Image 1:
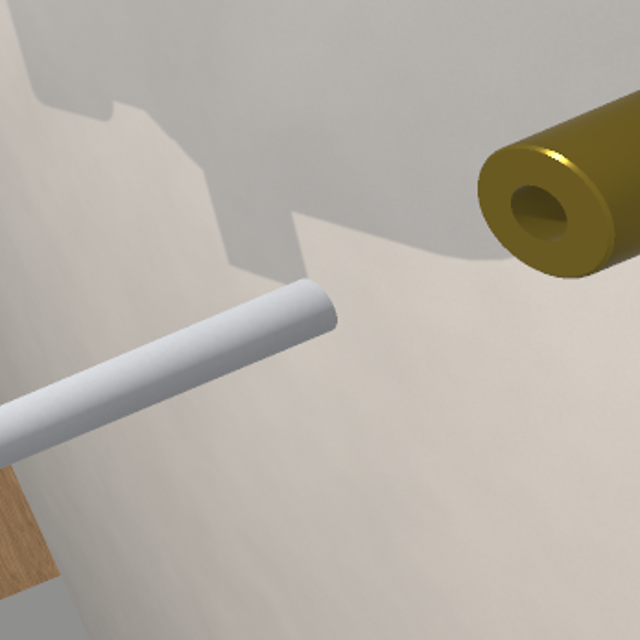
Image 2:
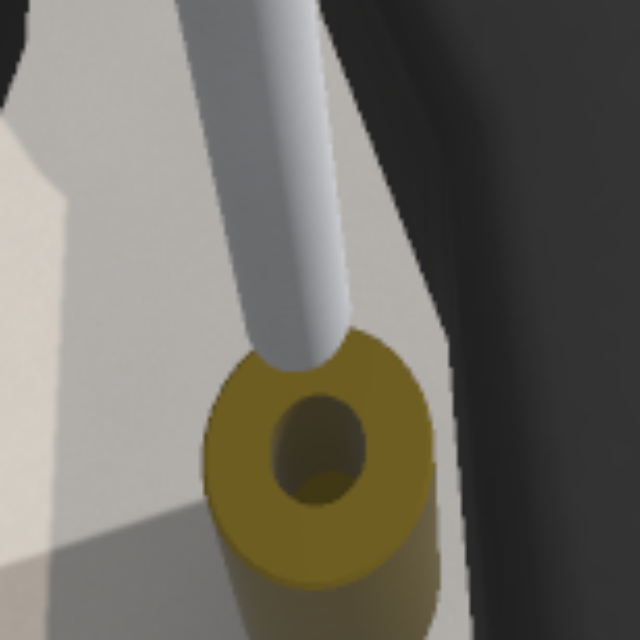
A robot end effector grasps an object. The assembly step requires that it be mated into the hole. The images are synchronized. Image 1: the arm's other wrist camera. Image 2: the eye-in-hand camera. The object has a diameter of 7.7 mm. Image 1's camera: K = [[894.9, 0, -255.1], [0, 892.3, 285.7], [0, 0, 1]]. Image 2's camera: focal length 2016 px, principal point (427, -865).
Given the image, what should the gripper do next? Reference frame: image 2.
It's lined up and straight, so guide it straight in.
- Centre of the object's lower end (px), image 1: (316, 304)
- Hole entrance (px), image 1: (538, 213)
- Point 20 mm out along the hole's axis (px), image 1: (393, 273)
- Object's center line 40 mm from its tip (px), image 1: (37, 421)
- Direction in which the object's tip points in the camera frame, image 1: [0.92, -0.40, -0.05]
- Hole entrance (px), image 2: (317, 449)
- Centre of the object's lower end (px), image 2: (297, 312)
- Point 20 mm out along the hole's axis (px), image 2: (303, 365)
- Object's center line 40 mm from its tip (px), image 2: (257, 68)
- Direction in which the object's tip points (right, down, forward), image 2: [0.02, 0.75, 0.66]
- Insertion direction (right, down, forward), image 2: [0.02, 0.75, 0.66]
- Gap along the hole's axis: 30.8 mm
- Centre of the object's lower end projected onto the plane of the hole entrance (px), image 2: (319, 448)
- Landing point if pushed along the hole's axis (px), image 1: (537, 212)
